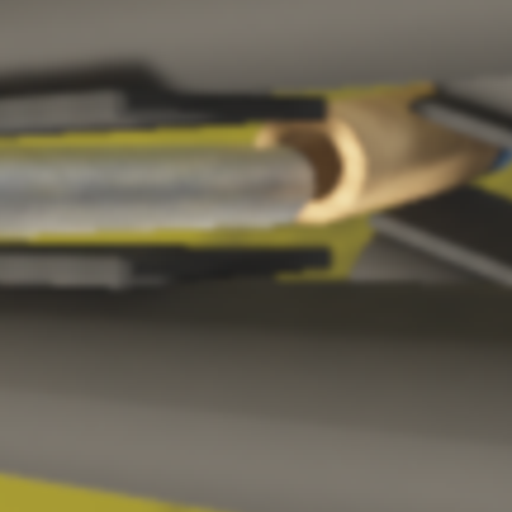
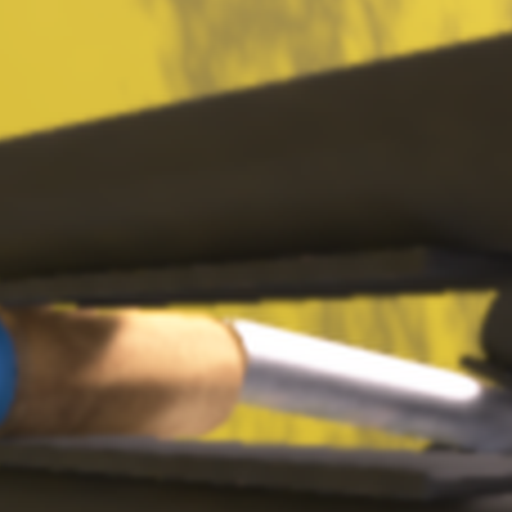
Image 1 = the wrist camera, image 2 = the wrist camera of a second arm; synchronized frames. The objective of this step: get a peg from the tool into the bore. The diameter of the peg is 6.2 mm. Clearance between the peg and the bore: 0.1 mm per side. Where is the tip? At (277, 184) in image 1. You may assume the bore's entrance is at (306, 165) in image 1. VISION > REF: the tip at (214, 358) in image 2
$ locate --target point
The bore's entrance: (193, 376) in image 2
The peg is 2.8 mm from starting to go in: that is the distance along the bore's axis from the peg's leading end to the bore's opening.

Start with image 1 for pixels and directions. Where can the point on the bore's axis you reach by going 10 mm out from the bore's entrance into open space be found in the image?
(231, 182)
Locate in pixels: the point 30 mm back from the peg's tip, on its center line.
(18, 189)
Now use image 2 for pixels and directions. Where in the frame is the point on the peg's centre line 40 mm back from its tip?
(477, 416)
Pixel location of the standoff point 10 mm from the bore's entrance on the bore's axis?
(277, 377)
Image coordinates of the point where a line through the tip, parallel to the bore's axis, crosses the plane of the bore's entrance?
(190, 357)
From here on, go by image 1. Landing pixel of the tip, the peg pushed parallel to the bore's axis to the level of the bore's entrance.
(297, 179)
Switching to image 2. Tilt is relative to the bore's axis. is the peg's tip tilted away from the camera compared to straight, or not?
no
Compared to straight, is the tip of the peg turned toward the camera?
Yes
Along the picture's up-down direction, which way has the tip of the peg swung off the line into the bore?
Upward
